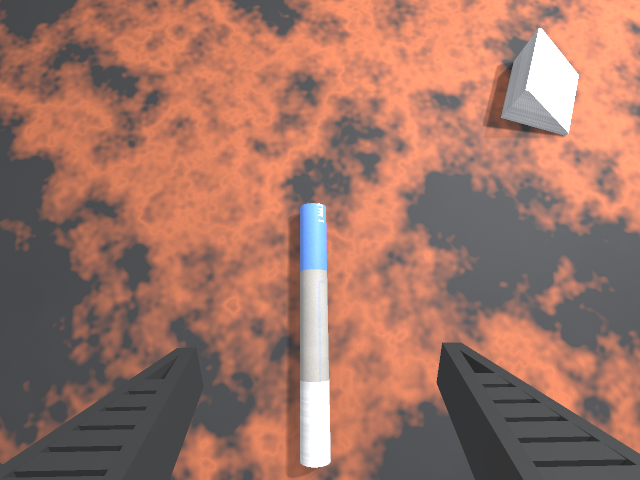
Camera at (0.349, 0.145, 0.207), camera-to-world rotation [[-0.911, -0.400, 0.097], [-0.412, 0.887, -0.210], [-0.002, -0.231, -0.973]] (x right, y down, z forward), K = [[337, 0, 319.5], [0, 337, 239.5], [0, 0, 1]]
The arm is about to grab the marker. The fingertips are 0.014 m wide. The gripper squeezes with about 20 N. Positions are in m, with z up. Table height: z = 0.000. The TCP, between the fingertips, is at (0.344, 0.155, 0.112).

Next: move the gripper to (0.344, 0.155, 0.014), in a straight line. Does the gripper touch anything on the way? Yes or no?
No

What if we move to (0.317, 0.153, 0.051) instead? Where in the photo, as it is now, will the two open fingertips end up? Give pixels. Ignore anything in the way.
(306, 370) and (452, 367)

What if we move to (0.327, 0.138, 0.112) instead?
(284, 332) and (517, 328)

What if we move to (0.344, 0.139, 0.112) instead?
(229, 309) and (459, 305)

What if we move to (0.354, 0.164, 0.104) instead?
(166, 377) and (388, 372)

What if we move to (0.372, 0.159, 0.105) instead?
(119, 335) and (338, 331)

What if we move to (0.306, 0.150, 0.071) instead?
(332, 383) and (502, 380)

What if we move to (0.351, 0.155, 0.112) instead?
(177, 356) and (414, 351)
